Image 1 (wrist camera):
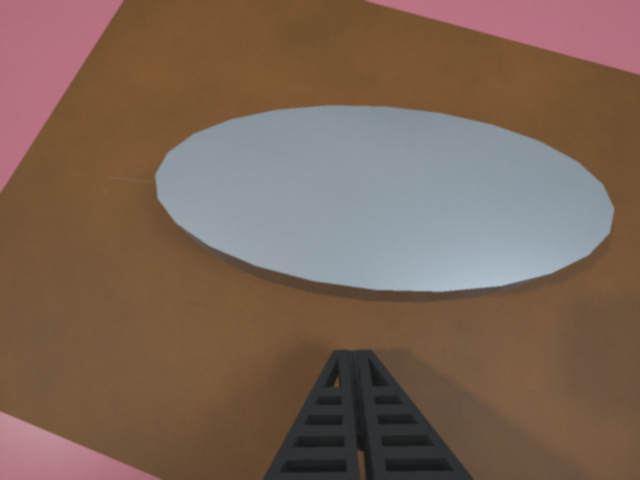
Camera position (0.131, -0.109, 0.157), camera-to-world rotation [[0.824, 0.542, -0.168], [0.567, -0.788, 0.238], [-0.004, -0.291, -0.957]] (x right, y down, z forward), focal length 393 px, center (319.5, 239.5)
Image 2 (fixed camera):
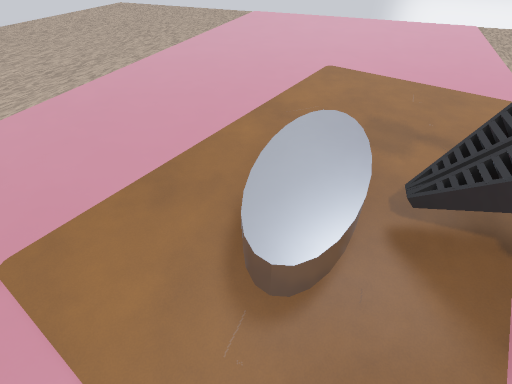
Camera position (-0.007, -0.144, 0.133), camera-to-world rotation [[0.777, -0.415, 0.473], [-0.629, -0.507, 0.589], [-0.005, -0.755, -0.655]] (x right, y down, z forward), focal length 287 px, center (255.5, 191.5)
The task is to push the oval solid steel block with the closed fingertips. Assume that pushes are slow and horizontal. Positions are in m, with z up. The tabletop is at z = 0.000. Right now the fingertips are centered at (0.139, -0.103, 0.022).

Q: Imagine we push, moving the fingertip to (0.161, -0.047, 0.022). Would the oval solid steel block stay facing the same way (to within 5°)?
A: No.

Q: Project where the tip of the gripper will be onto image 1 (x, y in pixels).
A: (490, 259)

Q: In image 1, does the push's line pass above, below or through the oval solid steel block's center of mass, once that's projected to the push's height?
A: Below it

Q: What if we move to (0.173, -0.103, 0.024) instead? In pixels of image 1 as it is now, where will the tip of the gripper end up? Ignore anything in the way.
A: (443, 422)

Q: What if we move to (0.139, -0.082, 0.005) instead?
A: (378, 310)

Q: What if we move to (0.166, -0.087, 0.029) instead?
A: (451, 365)

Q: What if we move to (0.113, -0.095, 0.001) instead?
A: (302, 302)

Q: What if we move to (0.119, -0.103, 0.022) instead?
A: (302, 323)

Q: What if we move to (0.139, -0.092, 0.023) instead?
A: (369, 330)
